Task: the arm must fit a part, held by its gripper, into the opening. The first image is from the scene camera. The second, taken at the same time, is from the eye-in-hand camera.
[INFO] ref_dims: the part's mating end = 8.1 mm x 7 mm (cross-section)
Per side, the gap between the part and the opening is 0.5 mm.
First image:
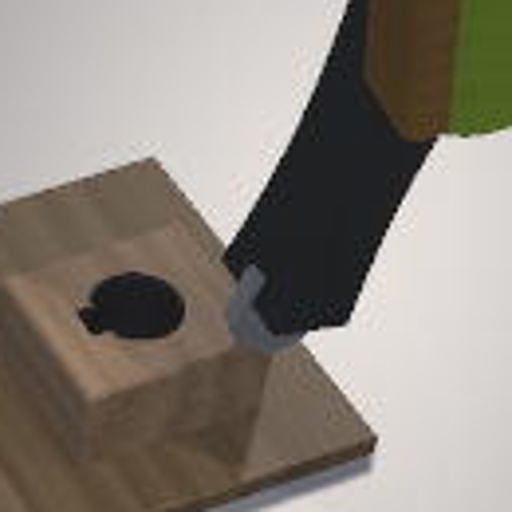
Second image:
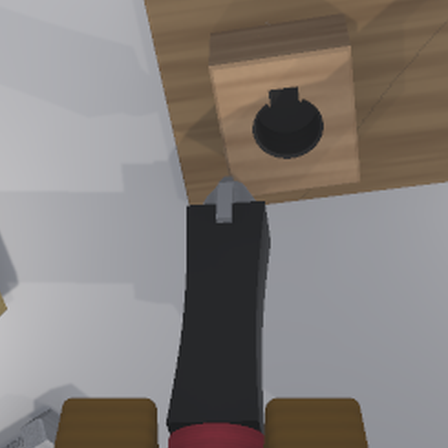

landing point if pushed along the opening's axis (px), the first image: (259, 341)
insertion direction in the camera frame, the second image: [0.02, -0.67, 0.74]
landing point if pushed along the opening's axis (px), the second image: (231, 189)
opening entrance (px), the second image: (288, 128)
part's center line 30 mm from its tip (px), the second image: (220, 391)

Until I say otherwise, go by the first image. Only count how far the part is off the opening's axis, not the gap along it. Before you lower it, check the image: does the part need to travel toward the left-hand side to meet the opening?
Yes

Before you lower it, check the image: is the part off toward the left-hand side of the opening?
No

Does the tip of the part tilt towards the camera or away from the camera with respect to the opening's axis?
towards

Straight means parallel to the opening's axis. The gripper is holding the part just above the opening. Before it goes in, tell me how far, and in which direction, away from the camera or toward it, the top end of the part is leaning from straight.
4 degrees, away from the camera
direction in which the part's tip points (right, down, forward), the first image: [-0.20, 0.64, 0.75]

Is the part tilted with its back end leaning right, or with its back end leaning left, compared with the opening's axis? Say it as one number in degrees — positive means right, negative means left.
11
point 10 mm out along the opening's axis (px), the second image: (291, 173)

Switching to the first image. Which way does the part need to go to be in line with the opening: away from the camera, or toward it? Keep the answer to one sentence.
It needs to go away from the camera.

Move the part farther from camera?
Yes
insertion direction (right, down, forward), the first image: [0.01, 0.64, 0.77]
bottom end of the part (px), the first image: (260, 337)
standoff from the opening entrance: 1 mm
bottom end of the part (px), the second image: (231, 191)
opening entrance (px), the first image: (137, 306)
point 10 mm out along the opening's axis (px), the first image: (151, 224)
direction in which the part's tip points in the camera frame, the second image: [0.05, -0.81, 0.59]
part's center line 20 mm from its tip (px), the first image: (346, 169)
